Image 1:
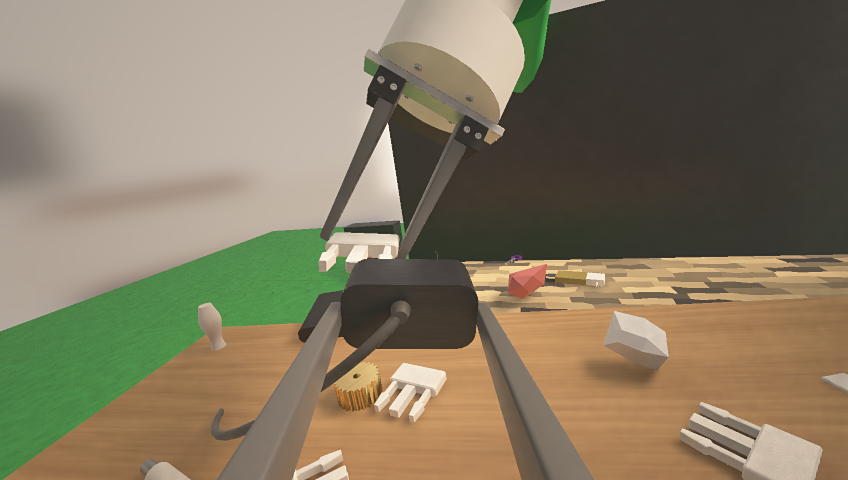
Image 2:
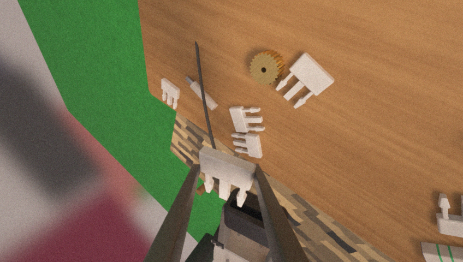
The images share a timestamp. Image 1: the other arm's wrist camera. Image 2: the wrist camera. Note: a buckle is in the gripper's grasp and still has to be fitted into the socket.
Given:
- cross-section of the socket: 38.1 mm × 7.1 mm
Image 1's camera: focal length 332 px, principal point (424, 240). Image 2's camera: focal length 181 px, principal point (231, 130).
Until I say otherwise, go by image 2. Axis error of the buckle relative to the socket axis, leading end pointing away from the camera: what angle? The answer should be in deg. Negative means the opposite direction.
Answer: -3
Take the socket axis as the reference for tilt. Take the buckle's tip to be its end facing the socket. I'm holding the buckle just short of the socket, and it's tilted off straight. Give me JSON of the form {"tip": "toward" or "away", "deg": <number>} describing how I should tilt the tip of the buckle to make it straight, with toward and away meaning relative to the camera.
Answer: {"tip": "away", "deg": 3}
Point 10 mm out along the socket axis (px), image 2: (252, 206)
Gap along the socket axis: 8.7 mm
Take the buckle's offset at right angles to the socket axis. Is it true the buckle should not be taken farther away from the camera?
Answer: Yes
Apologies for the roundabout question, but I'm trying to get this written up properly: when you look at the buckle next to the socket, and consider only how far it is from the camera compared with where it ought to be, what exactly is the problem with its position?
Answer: It's too far from the camera
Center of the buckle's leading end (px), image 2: (224, 196)
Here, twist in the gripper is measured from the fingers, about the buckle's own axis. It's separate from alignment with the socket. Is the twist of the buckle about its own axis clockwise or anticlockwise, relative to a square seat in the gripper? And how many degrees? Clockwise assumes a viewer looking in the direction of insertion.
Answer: Clockwise, 25°
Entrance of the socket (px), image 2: (250, 211)
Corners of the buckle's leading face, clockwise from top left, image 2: (209, 186), (243, 201), (241, 207), (205, 191)
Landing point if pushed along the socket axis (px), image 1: (349, 274)
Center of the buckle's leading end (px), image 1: (353, 267)
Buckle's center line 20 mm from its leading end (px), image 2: (225, 182)
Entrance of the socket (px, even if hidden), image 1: (402, 278)
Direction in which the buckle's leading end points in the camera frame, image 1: [0.03, 0.28, -0.96]
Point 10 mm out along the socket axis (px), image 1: (403, 269)
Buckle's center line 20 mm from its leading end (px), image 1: (359, 254)
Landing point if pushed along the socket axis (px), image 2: (224, 201)
